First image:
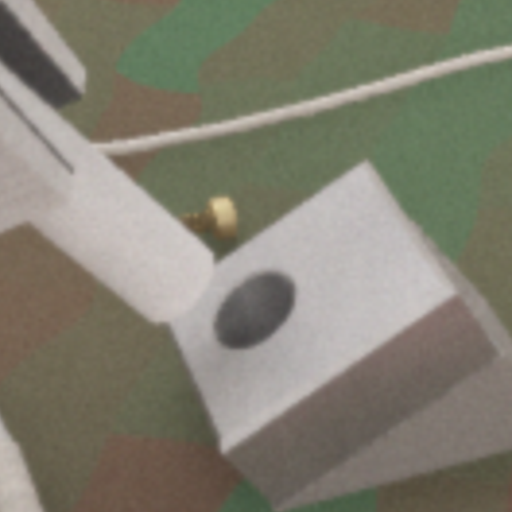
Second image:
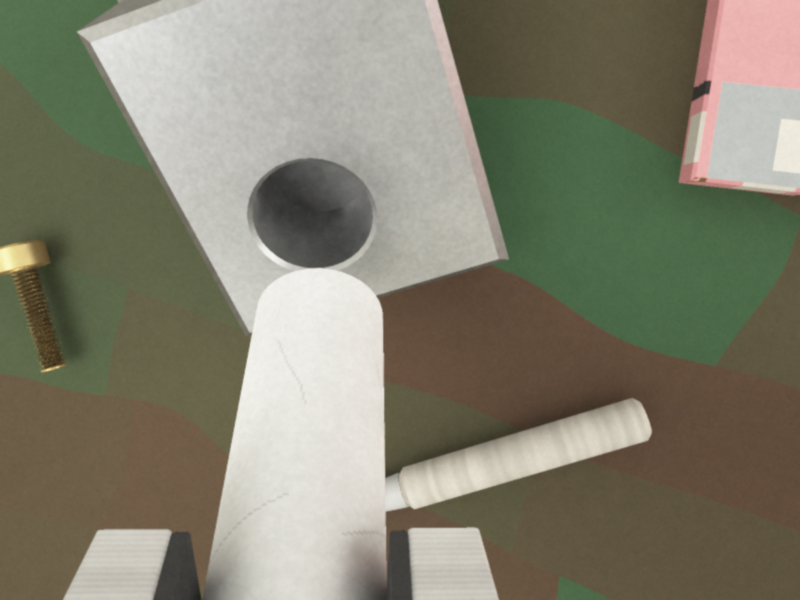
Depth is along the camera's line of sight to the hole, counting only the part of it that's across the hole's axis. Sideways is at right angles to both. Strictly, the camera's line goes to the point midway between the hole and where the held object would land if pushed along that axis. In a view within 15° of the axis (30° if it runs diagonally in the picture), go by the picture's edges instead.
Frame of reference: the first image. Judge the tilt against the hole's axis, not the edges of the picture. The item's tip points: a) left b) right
b

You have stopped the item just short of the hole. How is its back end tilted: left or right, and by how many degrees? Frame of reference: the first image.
Left, 6°

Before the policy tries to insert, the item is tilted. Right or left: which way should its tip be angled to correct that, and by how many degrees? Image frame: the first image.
Left, 6 degrees

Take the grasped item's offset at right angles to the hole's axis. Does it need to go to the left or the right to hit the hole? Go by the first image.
right
